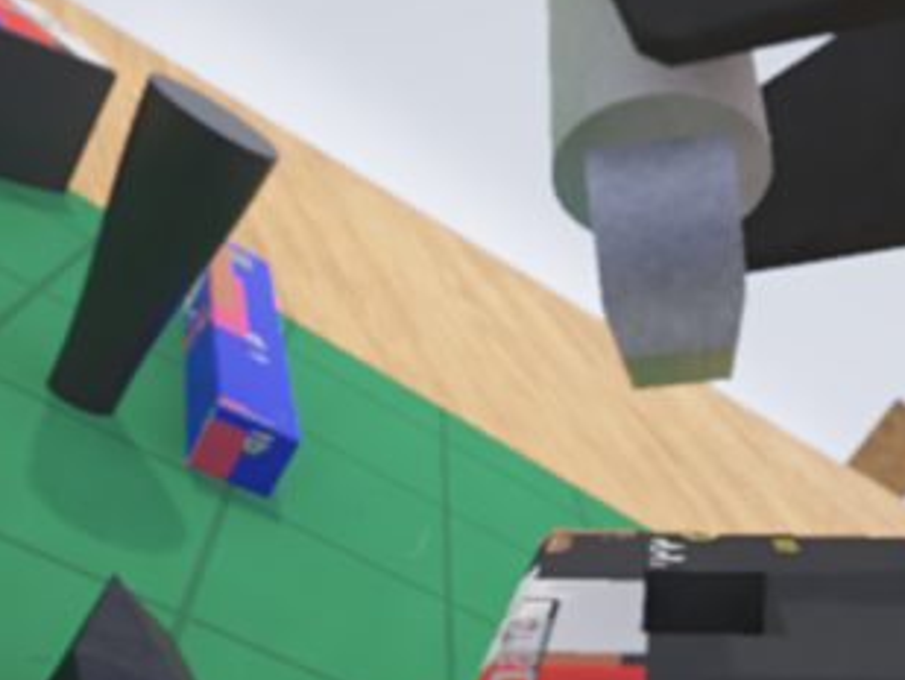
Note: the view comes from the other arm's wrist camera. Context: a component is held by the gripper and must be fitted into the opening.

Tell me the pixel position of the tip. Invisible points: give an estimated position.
(681, 370)

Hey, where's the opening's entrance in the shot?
(709, 599)

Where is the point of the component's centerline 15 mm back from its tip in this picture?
(660, 157)

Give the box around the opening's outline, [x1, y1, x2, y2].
[639, 570, 788, 636]

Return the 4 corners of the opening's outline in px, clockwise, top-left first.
(644, 570), (766, 572), (788, 636), (639, 633)

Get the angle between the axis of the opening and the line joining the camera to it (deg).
74

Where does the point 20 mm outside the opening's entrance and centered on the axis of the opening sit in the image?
(717, 331)

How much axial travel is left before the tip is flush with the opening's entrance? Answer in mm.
17.2 mm

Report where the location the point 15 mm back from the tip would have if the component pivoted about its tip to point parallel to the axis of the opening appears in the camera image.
(685, 143)

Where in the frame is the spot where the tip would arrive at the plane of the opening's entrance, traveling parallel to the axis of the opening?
(676, 598)

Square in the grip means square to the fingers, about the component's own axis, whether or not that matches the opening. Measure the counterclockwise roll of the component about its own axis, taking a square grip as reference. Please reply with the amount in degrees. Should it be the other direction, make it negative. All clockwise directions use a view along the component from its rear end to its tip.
-6

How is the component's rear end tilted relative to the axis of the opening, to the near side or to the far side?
far side

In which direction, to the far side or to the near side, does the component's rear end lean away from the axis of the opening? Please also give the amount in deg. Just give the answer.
14° to the far side

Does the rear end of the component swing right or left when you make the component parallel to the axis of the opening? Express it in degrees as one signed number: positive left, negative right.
-7

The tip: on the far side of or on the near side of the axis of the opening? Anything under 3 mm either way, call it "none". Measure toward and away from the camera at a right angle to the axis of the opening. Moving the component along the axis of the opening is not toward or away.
none
